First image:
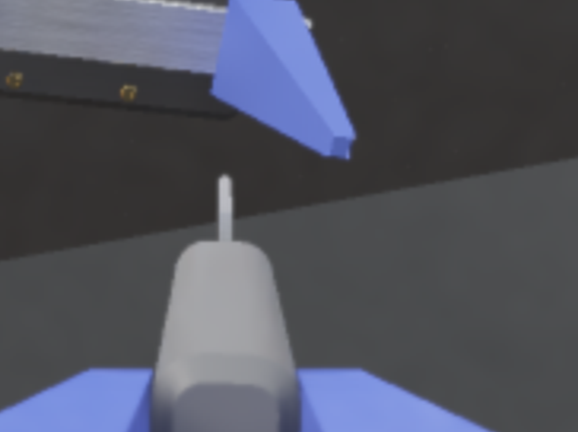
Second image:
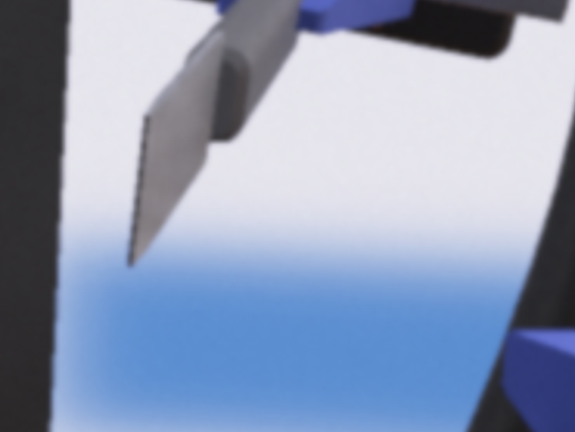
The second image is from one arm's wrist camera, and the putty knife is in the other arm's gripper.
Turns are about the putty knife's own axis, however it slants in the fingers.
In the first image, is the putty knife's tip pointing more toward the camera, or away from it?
away
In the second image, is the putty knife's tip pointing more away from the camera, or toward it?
toward
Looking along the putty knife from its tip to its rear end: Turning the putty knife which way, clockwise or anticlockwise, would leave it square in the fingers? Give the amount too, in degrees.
2° clockwise
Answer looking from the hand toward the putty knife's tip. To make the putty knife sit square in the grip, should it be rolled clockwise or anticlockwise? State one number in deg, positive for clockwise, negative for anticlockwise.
-2
